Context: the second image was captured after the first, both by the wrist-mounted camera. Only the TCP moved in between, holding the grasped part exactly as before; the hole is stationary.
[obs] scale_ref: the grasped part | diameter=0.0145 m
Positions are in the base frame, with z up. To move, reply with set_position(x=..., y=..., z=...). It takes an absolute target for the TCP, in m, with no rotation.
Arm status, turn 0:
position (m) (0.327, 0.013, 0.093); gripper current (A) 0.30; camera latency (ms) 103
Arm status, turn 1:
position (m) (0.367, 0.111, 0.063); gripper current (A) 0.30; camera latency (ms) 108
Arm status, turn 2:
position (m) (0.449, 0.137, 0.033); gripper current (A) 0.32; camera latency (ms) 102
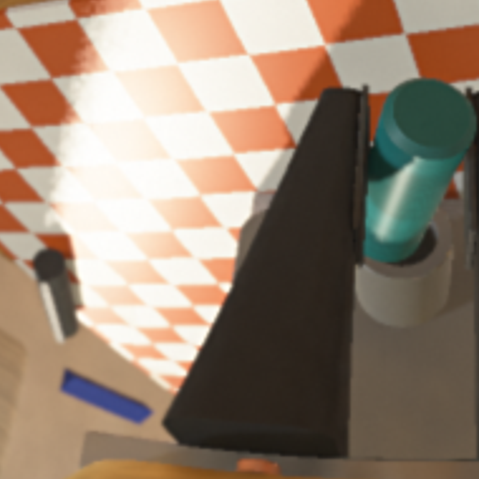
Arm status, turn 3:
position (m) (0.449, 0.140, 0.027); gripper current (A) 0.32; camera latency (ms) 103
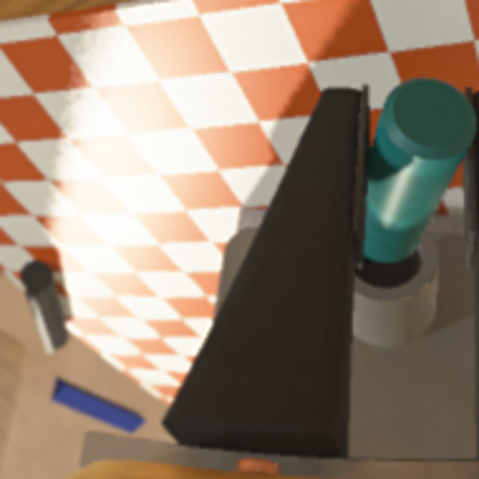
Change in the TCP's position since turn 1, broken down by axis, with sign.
(0.082, 0.029, -0.036)
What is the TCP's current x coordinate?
0.449
